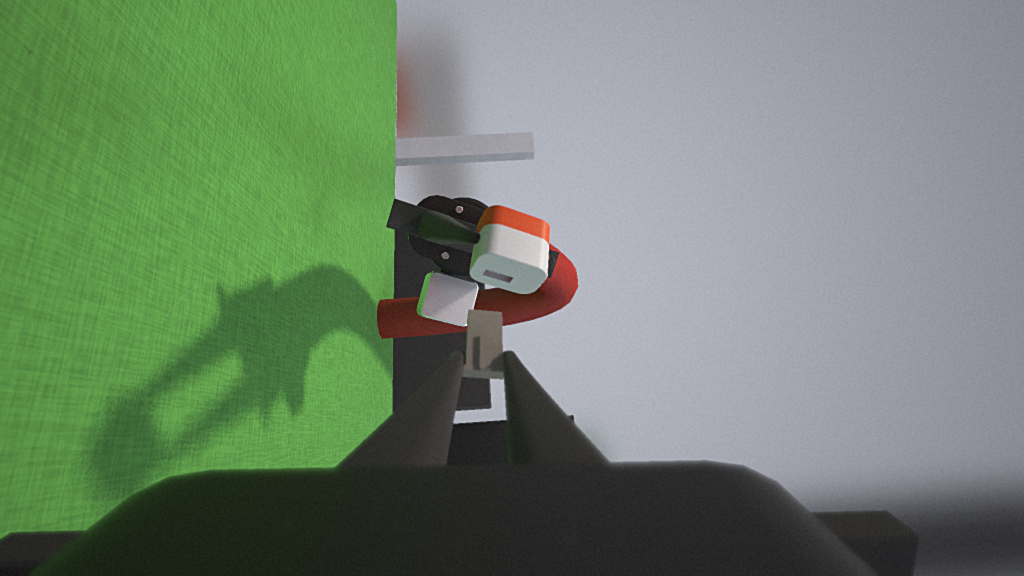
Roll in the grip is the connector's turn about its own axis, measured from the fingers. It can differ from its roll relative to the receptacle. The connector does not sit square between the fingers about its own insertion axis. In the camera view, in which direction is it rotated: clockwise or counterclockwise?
Clockwise
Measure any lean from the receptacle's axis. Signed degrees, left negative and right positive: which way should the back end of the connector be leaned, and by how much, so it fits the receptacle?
-5.7°
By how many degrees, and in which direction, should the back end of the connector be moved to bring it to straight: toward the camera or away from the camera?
9.9°, away from the camera
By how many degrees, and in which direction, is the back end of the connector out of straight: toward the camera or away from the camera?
9.9°, toward the camera
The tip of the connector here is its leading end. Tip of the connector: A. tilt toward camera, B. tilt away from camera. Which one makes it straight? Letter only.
A
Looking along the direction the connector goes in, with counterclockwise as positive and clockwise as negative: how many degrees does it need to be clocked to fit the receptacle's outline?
-12.5°
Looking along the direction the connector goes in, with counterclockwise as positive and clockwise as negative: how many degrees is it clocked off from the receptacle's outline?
12.5°
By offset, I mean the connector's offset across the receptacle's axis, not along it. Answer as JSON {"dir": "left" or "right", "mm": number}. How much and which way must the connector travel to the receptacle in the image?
{"dir": "right", "mm": 3}
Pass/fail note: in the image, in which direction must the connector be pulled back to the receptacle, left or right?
Right
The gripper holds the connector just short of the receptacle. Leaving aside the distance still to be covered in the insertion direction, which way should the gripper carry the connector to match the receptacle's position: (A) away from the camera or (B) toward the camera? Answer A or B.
A
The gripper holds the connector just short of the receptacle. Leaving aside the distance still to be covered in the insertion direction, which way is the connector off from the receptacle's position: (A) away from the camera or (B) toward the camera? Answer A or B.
B
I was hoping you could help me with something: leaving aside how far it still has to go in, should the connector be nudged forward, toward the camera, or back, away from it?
back
